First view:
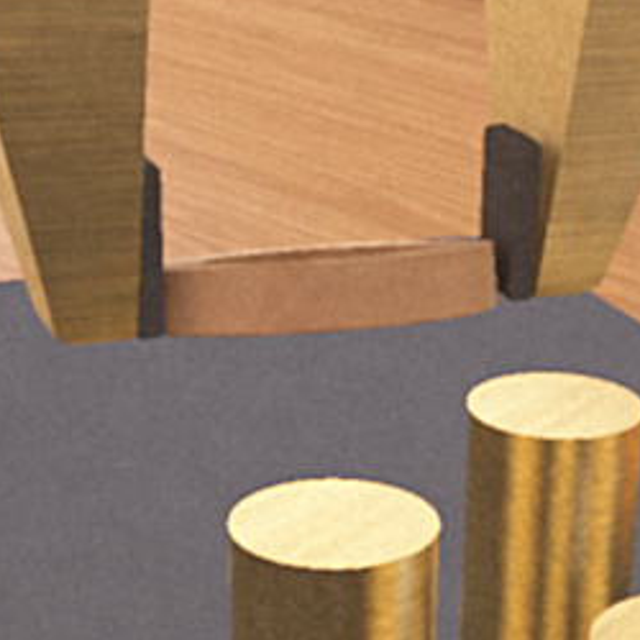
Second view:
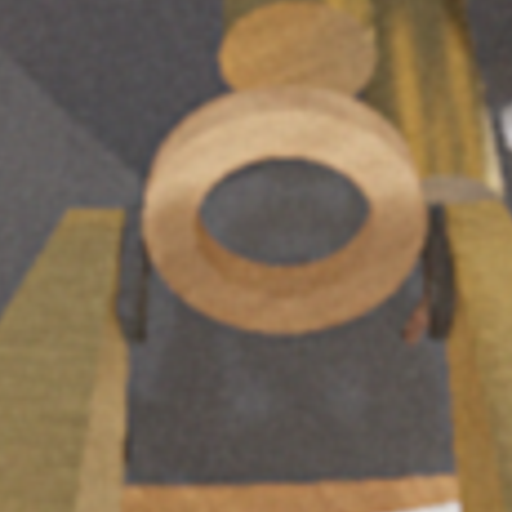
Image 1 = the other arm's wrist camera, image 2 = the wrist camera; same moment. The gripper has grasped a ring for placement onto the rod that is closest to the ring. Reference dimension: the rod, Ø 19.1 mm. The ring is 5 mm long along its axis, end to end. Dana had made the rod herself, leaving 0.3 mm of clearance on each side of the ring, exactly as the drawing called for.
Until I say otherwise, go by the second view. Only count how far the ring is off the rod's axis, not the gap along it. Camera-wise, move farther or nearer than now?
Nearer
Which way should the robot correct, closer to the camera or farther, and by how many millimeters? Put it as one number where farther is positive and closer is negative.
-1.8 mm
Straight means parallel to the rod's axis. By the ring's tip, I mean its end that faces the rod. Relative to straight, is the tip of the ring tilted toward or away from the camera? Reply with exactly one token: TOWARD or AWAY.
AWAY
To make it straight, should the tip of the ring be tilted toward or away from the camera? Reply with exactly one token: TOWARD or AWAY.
TOWARD
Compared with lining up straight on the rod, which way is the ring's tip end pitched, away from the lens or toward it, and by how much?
Away from the lens, 15°
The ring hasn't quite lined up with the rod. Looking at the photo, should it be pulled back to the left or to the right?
It should be pulled back to the right.
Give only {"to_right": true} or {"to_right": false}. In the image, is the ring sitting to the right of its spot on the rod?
{"to_right": false}
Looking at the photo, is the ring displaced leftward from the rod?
Yes
